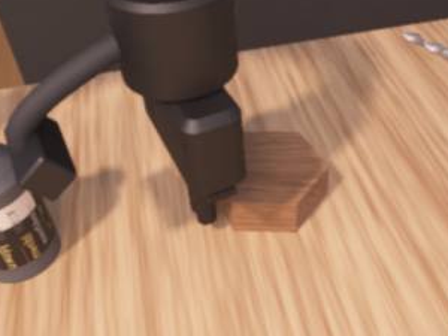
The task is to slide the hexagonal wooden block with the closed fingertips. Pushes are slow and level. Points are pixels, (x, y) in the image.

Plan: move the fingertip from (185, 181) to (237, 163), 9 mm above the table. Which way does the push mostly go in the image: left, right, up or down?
right

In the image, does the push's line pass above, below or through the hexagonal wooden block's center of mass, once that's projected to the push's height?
Above it

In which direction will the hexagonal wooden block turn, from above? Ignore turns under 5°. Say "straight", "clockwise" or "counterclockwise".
clockwise
